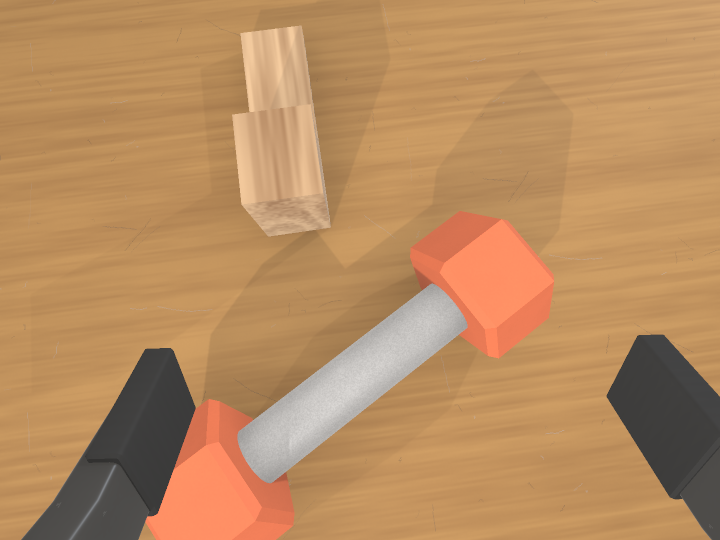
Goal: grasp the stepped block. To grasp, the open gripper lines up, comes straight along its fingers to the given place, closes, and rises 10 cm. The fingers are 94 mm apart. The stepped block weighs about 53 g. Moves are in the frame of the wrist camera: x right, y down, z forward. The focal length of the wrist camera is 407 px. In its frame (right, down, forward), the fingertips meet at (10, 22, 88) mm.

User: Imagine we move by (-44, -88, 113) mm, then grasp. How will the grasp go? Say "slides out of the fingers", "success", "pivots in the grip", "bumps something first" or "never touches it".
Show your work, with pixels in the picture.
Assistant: Open fingertips: (194, 138) and (384, 134)
Their height above the table: 13 mm
Way in: clear.
The fingers overlap it by 58 mm from their tips.
Width at the pads: 34 mm
Once gripped, the pads press on it about 5° from head-on.
Weight: about 53 g
Center of mass: (285, 149)
The pads can hold that.
Answer: success

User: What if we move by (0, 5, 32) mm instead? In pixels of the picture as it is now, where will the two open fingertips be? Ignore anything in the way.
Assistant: (232, 367) and (550, 358)

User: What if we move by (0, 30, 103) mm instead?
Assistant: (280, 383) and (479, 377)

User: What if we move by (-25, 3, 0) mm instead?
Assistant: (68, 394) and (503, 382)

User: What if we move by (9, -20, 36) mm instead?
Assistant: (265, 282) and (573, 274)

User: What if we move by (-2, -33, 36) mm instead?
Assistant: (229, 237) and (537, 230)

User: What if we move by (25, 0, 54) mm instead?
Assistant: (325, 337) and (593, 330)

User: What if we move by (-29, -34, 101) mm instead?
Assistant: (217, 247) and (419, 242)
